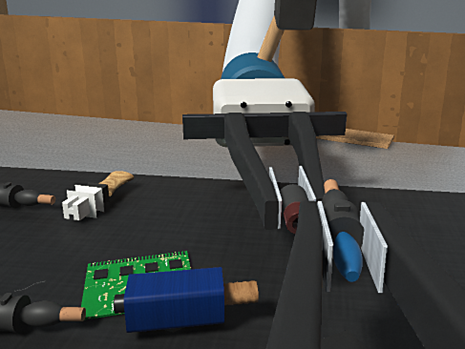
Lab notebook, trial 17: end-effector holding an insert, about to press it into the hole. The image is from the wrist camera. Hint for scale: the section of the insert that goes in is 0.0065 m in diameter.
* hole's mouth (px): (299, 223)
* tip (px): (330, 185)
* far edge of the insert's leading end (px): (332, 190)
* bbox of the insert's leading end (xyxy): [323, 179, 337, 191]
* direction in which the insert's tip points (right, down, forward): [-0.01, -0.38, 0.92]
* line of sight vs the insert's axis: 28 degrees
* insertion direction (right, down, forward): [-0.12, -0.40, 0.91]
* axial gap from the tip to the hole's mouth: 3.0 mm
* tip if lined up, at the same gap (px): (300, 227)
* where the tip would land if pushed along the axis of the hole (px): (329, 182)
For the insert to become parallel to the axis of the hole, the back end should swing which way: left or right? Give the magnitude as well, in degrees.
6 degrees right
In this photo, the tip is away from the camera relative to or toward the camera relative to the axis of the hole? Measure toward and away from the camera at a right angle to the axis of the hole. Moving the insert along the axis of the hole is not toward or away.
toward
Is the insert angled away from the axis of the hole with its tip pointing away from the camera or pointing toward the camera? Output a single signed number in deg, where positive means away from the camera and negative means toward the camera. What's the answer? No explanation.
3
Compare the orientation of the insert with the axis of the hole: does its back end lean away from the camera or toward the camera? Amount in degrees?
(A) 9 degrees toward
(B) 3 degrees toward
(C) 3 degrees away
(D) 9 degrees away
B
